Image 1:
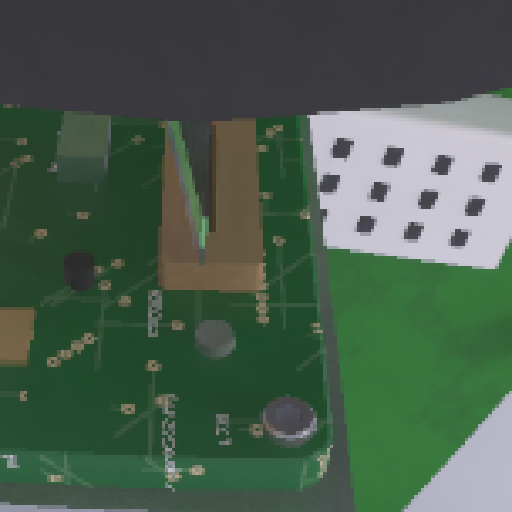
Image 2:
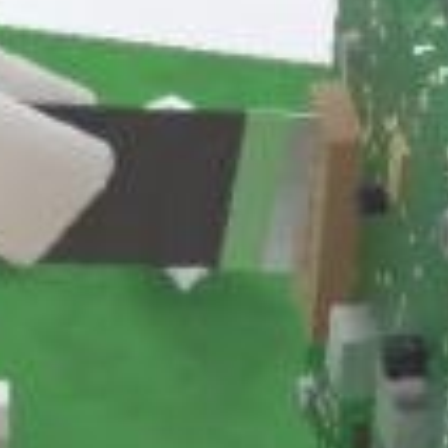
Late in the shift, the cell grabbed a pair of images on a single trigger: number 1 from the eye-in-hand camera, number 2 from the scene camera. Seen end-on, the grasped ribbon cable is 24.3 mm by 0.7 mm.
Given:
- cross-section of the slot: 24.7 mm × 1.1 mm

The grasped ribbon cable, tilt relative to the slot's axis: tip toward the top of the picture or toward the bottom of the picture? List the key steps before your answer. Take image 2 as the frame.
Tip at (304,193)
20 mm back along its center line: (161,188)
If it were straight, that would be at (158,206)
The difference has a component of 17.7 px toward the top of the picture
At about 7.36 px/mm, that's 17.7 / 7.36 = 2.4 mm
Its tail end leans asin(2.4 / 20) = 7° that way, so its tip points toward the bottom of the picture
=> Down
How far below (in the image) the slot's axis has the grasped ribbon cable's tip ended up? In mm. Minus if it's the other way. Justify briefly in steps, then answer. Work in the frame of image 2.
Tip at (304,193), slot at (309,217)
Gap along the axis ≈ 2.0 mm
Pushed straight in, it lands at (318,192)
Its miss has a component of 23.8 px toward the top of the picture
Scale that way ≈ 7.25 px/mm
Offset = 23.8 / 7.25 = 3.3 mm
=> -3.3
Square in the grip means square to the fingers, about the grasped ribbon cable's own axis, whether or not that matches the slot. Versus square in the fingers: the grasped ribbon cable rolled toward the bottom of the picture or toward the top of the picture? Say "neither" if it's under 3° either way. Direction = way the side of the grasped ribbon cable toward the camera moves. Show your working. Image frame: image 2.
Across its tip, its midline runs from (289,268) to (318,117)
Square in the fingers, that would run from (285,259) to (322,126)
So it's rolled about 11° toward the top of the picture
=> Up
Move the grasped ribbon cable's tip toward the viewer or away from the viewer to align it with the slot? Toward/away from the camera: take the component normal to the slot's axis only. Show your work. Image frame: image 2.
Image 2: tip at (304,193), slot at (309,217)
Image 1: tip at (185,196), slot at (211,173)
Let g be the gap along the axis, d the offset away from image 2's camera, and s the offset downward in image 2
s ≈ -3.3 mm
In image 2 it looks 0.5 mm out along the axis: 0.98 g + 0.19 d = 0.5
In image 1 it looks -3.4 mm across the axis (right is positive): 0.73 d - 0.68 s = -3.4
Solving: g = 2.0 mm, d = -7.7 mm
=> Away
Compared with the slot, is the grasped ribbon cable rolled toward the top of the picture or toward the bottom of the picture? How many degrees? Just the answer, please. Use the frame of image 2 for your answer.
11° up
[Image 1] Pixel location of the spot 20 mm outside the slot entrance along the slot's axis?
(216,57)
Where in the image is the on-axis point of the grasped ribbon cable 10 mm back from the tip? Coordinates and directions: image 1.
(187,146)
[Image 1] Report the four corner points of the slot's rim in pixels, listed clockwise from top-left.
(207,122), (214,122), (215,231), (207,231)
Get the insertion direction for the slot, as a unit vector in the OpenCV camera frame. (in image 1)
[-0.03, 0.82, 0.57]
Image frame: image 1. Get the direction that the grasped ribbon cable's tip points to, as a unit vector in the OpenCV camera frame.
[-0.03, 0.72, 0.70]
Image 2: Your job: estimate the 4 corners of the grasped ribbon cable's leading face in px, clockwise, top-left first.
(318,115), (319,118), (290,269), (288,267)
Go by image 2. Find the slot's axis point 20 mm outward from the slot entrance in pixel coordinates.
(166,229)
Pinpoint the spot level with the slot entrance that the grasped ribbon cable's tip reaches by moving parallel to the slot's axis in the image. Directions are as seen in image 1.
(184,207)
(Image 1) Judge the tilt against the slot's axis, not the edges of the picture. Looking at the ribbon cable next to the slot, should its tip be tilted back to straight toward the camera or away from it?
Its tip should be tilted back toward the camera.
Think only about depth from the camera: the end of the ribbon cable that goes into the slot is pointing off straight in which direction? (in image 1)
Away from the camera
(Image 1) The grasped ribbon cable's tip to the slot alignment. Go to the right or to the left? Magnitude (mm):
3.5 mm right
